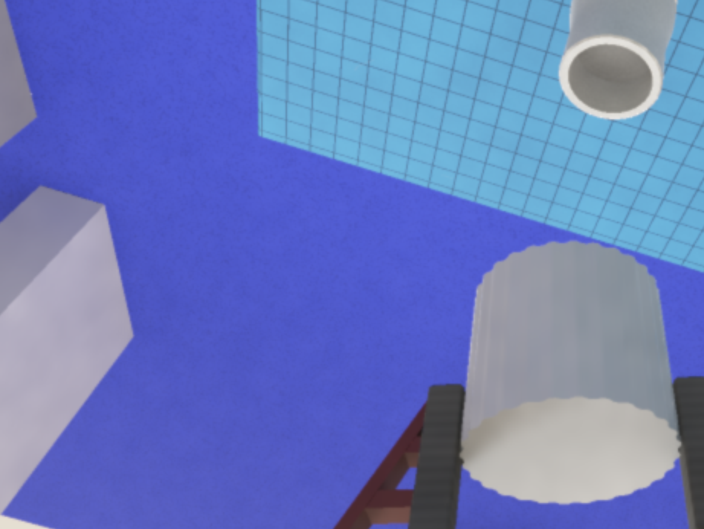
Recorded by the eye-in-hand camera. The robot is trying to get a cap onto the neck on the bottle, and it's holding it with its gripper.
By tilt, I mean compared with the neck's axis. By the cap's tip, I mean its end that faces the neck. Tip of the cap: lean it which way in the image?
Right
